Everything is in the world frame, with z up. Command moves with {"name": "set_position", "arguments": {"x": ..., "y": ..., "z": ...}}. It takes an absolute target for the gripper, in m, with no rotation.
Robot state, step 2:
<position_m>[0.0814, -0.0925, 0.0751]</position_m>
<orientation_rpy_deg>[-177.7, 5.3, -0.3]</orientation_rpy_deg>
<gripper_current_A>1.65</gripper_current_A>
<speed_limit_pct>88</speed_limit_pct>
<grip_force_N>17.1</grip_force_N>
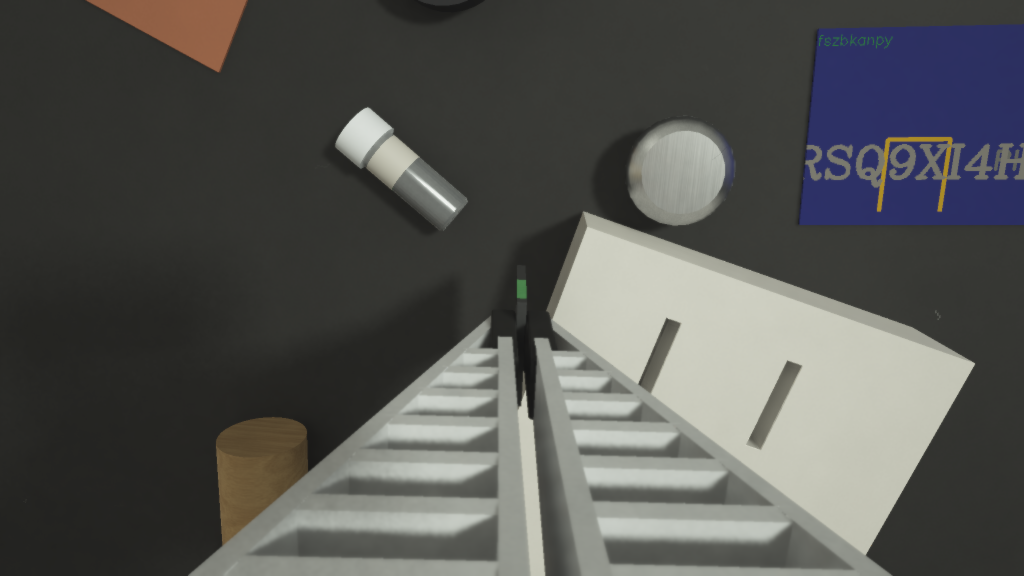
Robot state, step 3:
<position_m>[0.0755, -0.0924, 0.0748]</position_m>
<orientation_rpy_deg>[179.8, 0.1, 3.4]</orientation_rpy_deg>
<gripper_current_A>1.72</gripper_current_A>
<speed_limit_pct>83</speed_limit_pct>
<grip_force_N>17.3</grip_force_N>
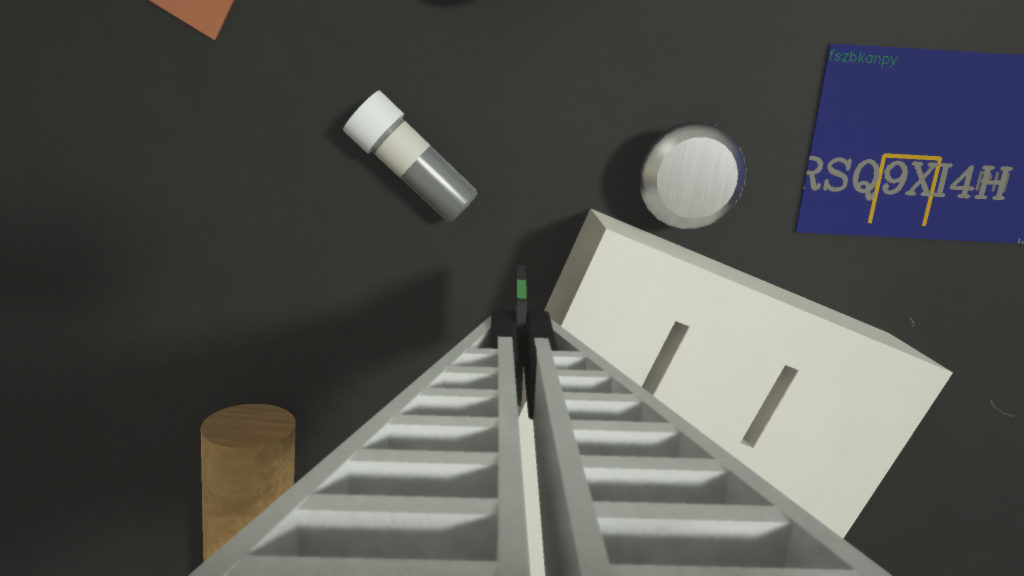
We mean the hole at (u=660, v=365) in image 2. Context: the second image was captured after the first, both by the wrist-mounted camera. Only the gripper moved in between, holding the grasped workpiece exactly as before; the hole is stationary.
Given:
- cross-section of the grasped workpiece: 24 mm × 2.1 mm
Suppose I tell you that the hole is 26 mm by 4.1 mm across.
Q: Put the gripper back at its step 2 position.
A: {"name": "set_position", "arguments": {"x": 0.0814, "y": -0.0925, "z": 0.0751}}

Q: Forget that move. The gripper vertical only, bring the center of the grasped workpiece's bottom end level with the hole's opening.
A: {"name": "set_position", "arguments": {"x": 0.0755, "y": -0.0924, "z": 0.0733}}

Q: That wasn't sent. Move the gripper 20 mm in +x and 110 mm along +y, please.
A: {"name": "set_position", "arguments": {"x": 0.0955, "y": 0.0176, "z": 0.0748}}
